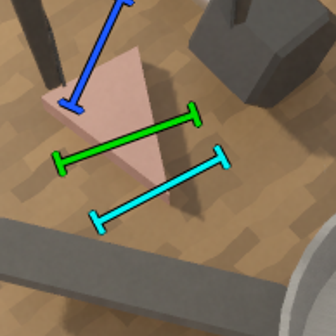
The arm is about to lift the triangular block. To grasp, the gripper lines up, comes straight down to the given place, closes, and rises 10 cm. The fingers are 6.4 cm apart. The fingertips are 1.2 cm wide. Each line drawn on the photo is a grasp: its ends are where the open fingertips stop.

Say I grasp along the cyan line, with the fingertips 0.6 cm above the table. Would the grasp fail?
No.
